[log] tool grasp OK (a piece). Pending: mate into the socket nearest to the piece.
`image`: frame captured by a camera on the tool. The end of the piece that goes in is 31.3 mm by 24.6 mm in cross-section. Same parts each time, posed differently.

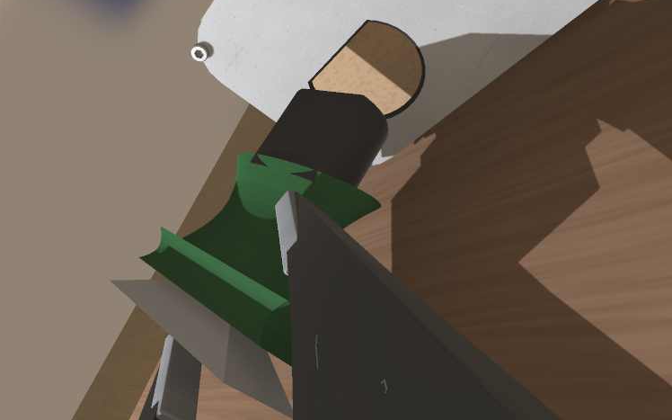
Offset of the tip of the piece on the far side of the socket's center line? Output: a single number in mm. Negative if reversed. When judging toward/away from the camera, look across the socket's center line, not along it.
6.8

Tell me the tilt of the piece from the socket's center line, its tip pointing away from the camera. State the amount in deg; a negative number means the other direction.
-29.3

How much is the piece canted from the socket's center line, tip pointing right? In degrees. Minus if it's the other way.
19.2

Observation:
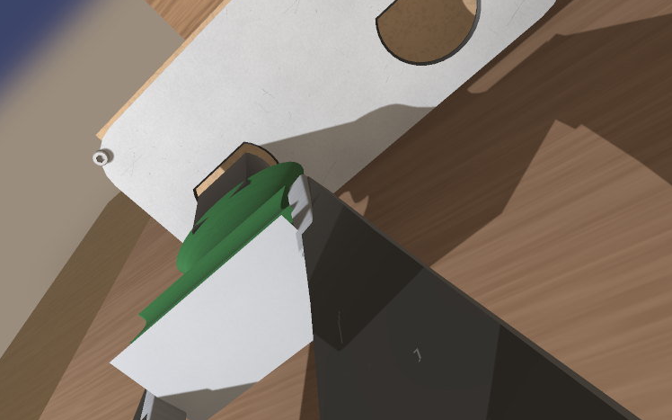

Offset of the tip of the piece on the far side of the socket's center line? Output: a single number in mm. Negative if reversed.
0.2

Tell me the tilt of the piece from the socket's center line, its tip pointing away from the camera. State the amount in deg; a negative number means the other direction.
-0.4

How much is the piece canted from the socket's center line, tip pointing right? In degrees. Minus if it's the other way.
-0.1

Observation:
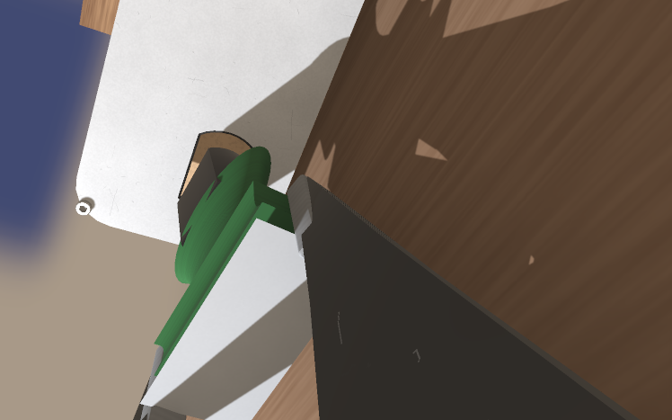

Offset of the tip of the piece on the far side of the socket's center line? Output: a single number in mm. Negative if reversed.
1.9

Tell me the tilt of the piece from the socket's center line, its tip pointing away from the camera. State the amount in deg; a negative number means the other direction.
-2.3

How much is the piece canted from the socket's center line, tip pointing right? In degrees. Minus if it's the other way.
-7.1

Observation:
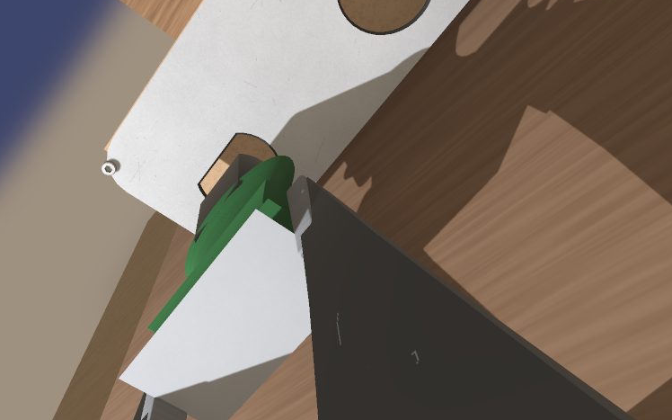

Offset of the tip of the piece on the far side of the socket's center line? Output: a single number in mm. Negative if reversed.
0.0

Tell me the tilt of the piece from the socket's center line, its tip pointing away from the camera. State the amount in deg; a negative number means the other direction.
0.0

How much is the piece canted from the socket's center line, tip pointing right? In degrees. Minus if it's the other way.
0.0

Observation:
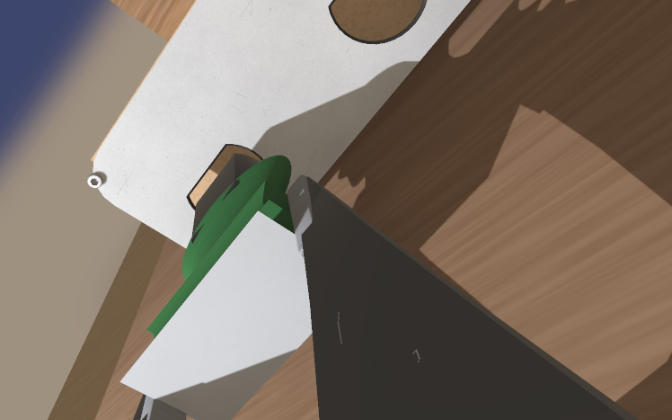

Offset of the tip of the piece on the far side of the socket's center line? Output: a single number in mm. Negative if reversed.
-2.8

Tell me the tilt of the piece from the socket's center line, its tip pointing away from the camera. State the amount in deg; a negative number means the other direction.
-0.2

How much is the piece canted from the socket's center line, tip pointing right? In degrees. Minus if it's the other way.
-0.8

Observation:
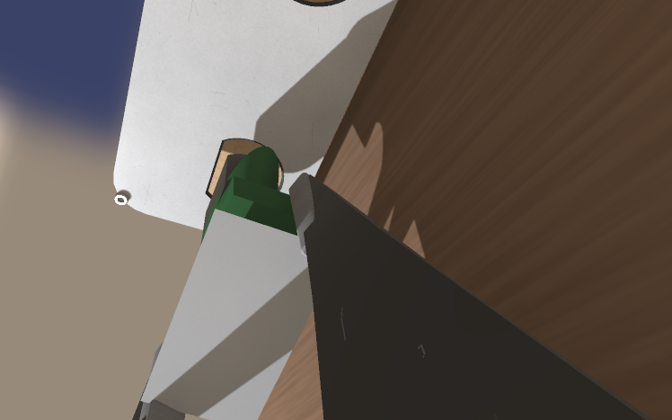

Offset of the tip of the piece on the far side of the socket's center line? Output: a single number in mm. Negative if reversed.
-2.3

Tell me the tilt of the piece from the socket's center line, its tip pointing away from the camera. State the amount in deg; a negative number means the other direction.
13.6

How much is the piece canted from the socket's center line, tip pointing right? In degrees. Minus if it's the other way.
-3.3

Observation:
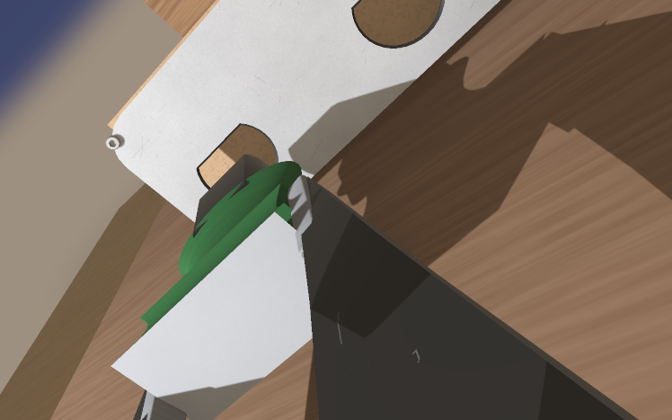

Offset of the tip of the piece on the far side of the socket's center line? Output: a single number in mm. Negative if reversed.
0.8

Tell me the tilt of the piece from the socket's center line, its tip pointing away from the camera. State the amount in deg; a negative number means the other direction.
0.0

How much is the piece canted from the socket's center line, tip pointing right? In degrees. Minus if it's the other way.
0.0

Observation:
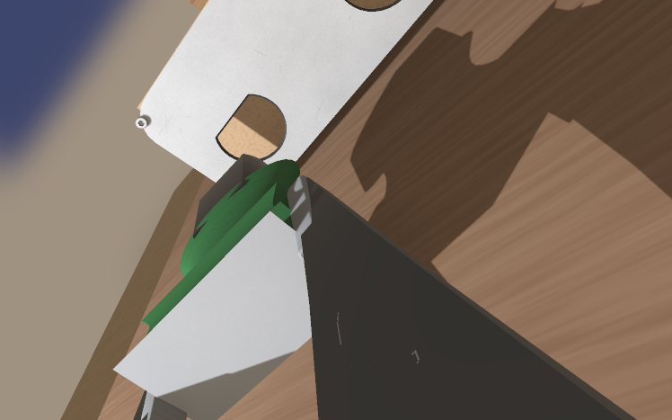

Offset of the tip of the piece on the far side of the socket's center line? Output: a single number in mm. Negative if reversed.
2.4

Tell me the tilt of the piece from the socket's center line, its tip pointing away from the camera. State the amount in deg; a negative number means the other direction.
3.5

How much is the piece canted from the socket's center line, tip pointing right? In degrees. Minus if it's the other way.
-2.8
